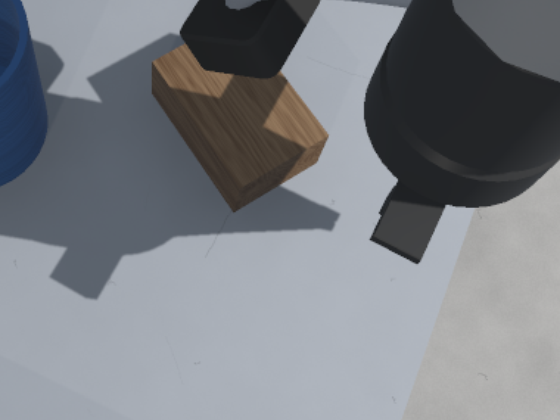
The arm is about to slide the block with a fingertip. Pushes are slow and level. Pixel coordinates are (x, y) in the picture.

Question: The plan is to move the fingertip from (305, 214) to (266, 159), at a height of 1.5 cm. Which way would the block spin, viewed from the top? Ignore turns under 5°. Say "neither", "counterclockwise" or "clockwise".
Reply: neither
